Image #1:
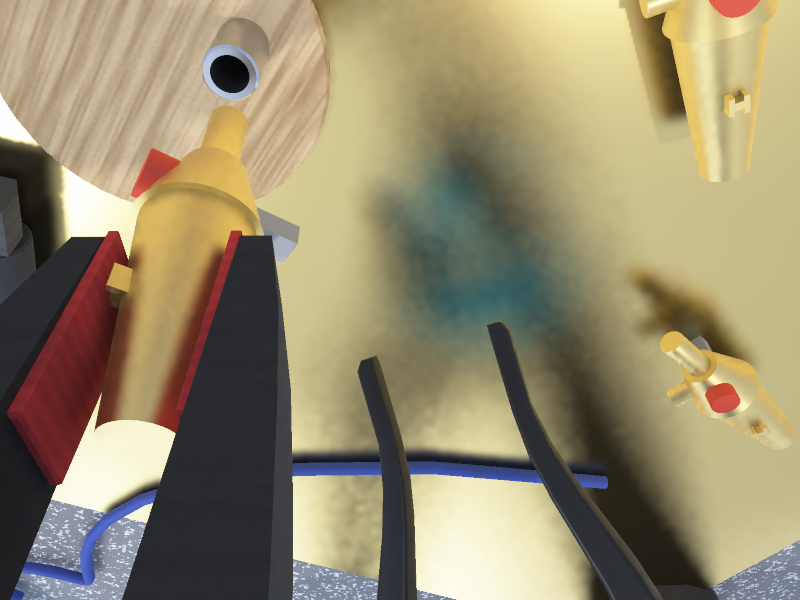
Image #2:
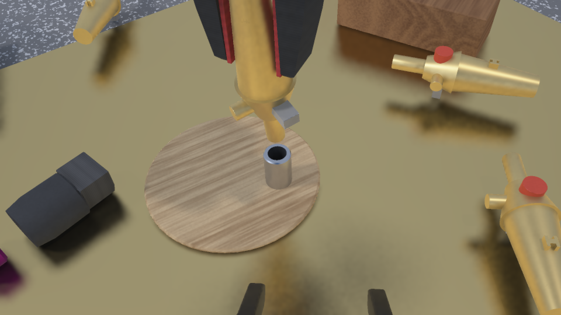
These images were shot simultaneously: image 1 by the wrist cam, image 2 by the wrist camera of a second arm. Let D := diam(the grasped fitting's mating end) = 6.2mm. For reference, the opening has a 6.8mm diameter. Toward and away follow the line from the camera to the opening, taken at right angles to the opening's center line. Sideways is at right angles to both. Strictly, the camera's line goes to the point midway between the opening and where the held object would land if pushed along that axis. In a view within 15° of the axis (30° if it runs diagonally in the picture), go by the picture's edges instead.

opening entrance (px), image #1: (229, 74)
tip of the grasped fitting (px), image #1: (229, 121)
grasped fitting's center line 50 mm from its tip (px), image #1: (156, 380)
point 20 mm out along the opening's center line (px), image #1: (205, 126)
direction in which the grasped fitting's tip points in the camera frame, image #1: [-0.01, -0.76, 0.65]
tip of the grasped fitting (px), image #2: (276, 135)
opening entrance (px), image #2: (277, 153)
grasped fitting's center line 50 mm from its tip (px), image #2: (252, 11)
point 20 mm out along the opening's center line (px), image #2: (274, 111)
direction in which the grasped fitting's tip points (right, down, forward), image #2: [0.10, 0.56, 0.82]
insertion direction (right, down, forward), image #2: [0.03, 0.67, 0.74]
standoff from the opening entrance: 12.1 mm
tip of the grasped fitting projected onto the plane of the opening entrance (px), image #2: (277, 160)
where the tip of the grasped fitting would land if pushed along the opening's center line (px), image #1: (241, 90)
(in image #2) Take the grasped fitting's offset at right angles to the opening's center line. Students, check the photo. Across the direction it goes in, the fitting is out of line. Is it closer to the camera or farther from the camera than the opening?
Closer
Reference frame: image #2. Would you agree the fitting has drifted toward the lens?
Yes
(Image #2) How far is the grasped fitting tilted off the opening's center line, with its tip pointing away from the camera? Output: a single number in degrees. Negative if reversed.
7
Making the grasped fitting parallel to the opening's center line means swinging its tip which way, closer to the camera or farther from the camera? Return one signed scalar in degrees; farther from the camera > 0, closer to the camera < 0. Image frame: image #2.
-7
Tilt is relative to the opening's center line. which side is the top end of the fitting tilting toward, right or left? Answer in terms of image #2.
left
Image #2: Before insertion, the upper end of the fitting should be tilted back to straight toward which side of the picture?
Right
